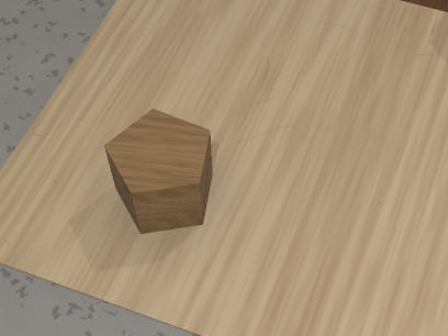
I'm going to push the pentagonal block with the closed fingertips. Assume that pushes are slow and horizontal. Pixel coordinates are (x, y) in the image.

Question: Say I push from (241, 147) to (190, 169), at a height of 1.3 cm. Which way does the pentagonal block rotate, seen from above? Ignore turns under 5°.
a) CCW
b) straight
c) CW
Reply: b
